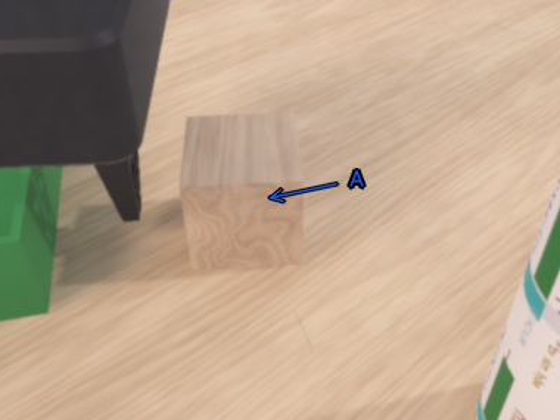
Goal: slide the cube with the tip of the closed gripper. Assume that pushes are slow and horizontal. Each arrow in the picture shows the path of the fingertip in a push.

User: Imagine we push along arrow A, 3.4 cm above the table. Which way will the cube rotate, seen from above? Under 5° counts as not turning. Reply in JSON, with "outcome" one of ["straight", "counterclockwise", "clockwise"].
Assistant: {"outcome": "clockwise"}
